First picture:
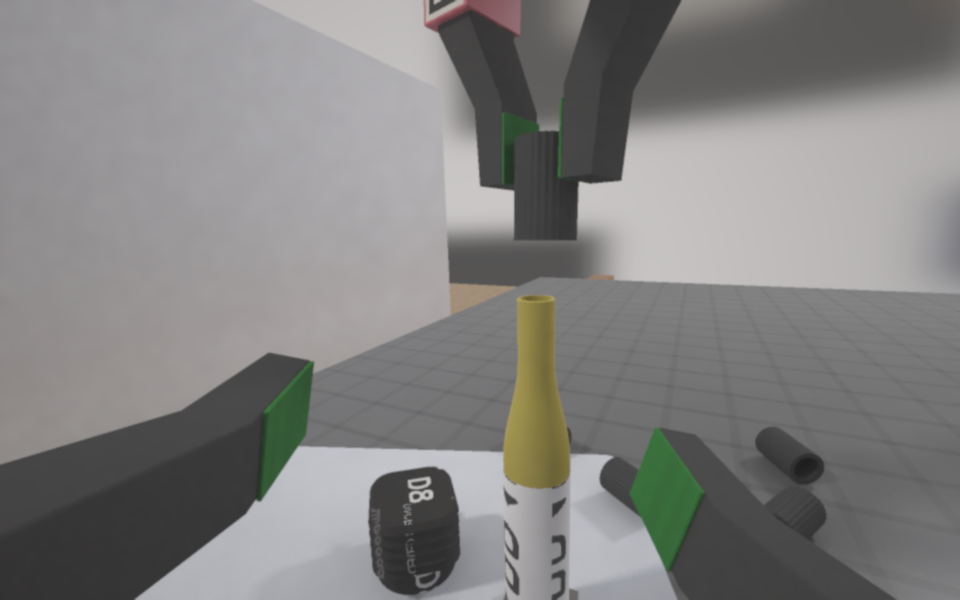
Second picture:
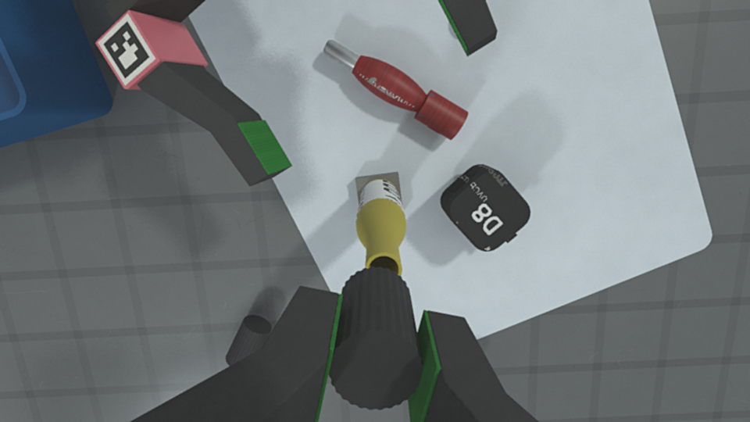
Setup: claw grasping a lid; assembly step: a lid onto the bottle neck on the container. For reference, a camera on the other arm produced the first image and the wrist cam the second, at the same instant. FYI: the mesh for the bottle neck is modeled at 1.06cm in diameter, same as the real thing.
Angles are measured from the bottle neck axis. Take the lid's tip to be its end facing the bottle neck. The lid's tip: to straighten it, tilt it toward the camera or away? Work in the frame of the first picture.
Away, by 2.8°.

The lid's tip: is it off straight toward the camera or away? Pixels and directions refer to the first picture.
Toward, by 2.8°.

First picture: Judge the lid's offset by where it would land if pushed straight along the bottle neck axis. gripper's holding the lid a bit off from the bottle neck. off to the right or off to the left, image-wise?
to the right

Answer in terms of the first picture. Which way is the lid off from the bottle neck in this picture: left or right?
right
